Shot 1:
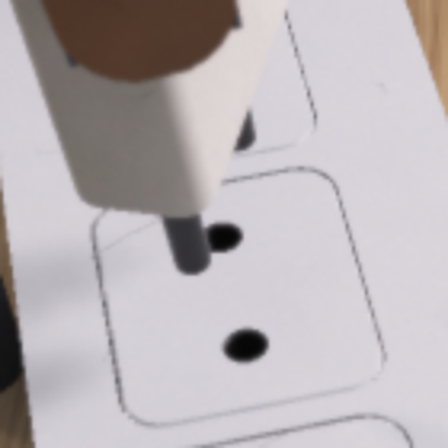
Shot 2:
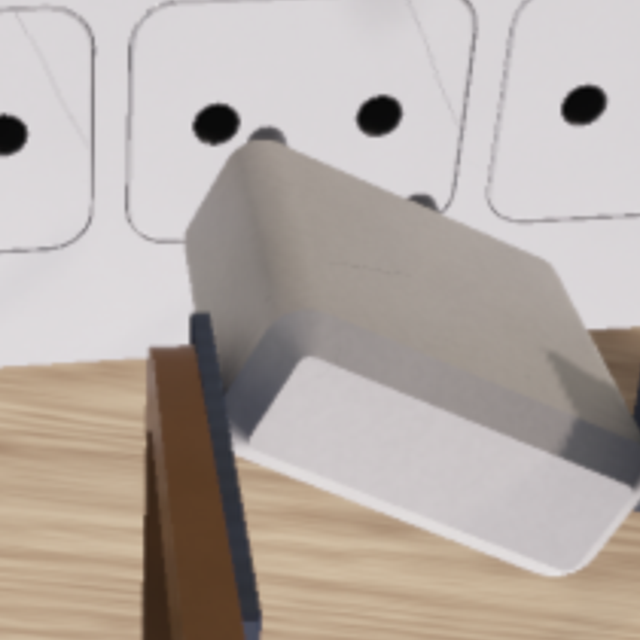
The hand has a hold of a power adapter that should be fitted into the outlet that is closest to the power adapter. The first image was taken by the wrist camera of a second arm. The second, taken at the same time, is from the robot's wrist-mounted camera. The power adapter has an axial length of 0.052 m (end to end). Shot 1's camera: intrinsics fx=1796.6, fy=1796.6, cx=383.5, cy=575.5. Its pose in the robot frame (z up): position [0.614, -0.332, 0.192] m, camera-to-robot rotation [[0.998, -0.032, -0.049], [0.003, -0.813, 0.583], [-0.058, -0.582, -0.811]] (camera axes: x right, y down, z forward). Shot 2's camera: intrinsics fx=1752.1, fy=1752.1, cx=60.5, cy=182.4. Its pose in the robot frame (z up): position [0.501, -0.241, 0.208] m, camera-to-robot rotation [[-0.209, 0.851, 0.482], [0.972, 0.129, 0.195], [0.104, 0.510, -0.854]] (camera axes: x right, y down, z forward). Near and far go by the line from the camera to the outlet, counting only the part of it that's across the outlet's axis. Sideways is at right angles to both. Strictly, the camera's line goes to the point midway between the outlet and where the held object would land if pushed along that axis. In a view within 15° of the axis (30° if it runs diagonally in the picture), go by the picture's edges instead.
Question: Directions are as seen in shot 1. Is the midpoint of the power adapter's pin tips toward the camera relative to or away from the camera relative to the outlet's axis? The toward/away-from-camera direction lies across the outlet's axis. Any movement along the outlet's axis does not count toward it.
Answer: away

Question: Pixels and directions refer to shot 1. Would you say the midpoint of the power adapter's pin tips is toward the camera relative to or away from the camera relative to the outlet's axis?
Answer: away

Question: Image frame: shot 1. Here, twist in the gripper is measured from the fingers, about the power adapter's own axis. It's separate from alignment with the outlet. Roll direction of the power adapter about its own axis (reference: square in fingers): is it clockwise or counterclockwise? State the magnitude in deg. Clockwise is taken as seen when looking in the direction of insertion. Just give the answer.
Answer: clockwise, 26 deg

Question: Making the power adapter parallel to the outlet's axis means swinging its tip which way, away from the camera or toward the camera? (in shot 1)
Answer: toward

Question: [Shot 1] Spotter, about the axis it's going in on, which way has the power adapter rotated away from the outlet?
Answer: Clockwise

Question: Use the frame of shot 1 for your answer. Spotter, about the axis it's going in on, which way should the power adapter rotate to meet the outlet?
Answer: Counterclockwise

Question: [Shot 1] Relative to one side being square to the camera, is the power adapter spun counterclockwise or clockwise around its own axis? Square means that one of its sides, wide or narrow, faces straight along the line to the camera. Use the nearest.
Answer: clockwise

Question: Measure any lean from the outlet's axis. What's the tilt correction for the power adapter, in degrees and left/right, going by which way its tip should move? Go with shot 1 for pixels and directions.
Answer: 3° left

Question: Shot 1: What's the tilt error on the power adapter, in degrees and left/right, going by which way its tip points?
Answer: 3° right
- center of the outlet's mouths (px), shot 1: (232, 290)
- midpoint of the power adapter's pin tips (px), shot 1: (216, 201)
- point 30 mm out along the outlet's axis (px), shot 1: (198, 93)
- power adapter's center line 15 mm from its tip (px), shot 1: (193, 108)
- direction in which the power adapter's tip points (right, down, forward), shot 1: [0.09, 0.50, 0.86]
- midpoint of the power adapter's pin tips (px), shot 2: (342, 175)
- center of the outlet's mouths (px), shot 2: (298, 120)
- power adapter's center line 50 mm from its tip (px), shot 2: (437, 453)
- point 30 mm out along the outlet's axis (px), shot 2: (364, 264)
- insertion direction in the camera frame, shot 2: [-0.10, -0.51, 0.85]
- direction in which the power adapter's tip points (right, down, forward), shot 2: [-0.02, -0.47, 0.88]
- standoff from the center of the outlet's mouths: 1.3 cm
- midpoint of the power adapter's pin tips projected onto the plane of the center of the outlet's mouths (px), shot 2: (315, 119)
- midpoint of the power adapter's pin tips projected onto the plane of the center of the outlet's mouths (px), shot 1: (230, 278)

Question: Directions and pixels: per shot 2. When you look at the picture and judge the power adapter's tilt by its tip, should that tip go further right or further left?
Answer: The tip should go further left.

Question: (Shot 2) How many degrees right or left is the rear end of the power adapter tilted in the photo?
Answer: 3° left.
